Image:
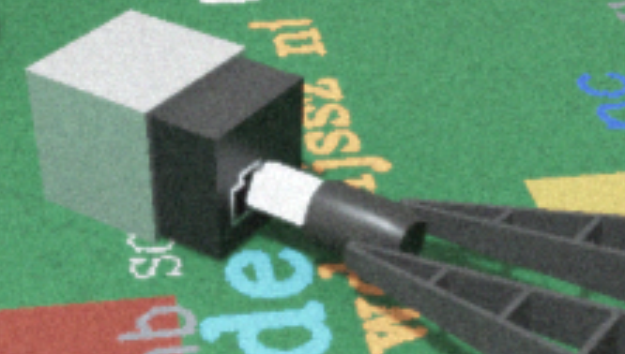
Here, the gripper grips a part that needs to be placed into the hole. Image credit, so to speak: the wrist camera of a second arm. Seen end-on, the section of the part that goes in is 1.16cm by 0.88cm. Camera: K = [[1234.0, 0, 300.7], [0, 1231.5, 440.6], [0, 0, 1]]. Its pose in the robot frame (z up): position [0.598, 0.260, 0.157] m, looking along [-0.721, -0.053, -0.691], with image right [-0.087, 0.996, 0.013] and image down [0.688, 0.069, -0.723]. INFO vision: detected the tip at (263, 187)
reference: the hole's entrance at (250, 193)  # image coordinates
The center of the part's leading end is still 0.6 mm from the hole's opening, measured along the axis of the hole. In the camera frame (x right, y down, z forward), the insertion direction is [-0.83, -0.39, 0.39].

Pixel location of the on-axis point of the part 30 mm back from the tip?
(382, 234)

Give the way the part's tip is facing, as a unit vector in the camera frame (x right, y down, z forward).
[-0.83, -0.41, 0.38]

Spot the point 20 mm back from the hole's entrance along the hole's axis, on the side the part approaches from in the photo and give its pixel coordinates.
(329, 223)

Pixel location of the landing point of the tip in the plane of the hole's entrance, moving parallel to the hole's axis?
(261, 186)

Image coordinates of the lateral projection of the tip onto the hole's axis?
(253, 194)

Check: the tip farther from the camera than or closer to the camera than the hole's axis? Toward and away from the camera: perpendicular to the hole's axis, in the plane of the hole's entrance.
Farther

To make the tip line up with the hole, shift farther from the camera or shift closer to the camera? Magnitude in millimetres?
Closer, 3.4 mm

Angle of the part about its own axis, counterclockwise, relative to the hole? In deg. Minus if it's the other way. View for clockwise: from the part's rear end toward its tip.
-27

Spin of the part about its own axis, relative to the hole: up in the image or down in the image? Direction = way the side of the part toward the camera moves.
Up

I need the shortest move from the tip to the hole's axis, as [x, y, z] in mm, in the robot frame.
[3.6, -1.9, 0.3]

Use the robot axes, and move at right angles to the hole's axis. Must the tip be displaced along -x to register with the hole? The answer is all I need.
No

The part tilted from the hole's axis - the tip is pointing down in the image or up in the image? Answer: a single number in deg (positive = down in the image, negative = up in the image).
-1

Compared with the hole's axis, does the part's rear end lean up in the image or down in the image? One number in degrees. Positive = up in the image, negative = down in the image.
-1

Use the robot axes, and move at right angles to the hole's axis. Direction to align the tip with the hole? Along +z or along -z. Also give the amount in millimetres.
+z, 0.3 mm
